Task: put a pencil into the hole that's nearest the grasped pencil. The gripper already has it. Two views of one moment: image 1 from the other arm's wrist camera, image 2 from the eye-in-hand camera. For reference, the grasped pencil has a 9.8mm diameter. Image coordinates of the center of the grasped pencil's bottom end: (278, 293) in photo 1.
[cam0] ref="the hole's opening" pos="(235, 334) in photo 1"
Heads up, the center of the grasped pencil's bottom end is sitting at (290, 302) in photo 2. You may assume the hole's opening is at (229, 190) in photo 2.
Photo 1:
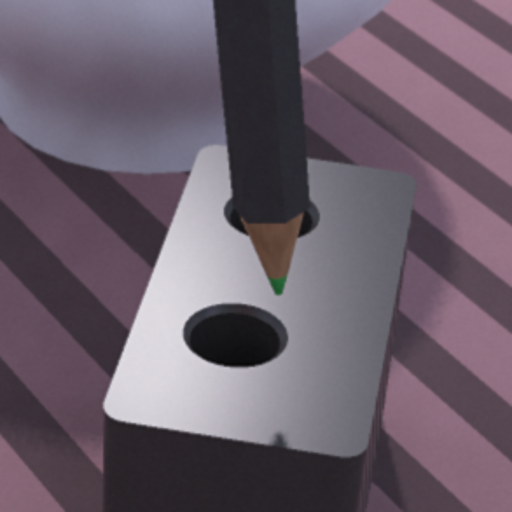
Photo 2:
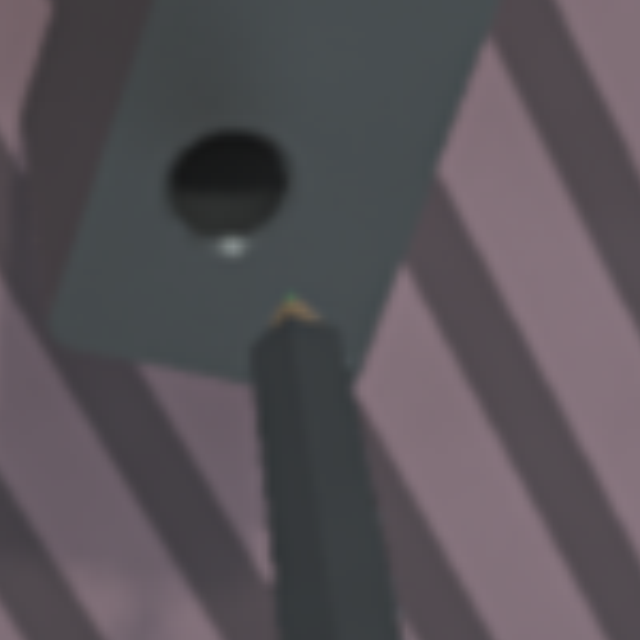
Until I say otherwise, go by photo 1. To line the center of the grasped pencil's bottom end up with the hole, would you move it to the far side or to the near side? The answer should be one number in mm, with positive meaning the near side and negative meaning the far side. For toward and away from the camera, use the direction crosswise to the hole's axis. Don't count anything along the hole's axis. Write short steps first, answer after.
Photo 1: leading end at (278, 293), hole at (235, 334)
Photo 2: leading end at (290, 302), hole at (229, 190)
Let g be the gap along the axis, d the offset away from photo 1's camera, and s the offset to the right in photo 1
s ≈ 5.3 mm
In photo 1 it looks 5.7 mm out along the axis: 0.79 g + 0.61 d - 0.01 s = 5.7
In photo 2 it looks 11.9 mm out along the axis: 0.5 g - 0.77 d + 0.41 s = 11.9
Solving: g = 11.3 mm, d = -5.3 mm
=> -5.3
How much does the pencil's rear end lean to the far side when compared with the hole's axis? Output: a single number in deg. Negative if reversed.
5
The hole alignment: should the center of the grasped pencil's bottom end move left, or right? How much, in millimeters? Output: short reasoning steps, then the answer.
Leading end at (278, 293), hole at (235, 334)
Gap along the axis ≈ 11.3 mm
Pushed straight in, it lands at (272, 362)
Its miss has a component of 39.2 px right
Scale that way ≈ 7.47 px/mm
Offset = 39.2 / 7.47 = 5.2 mm
=> left, 5.2 mm
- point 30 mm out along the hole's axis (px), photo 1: (249, 144)
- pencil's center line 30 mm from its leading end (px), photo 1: (260, 78)
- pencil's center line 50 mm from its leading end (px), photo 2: (335, 595)
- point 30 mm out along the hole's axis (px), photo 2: (286, 355)
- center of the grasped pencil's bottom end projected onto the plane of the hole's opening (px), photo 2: (269, 243)
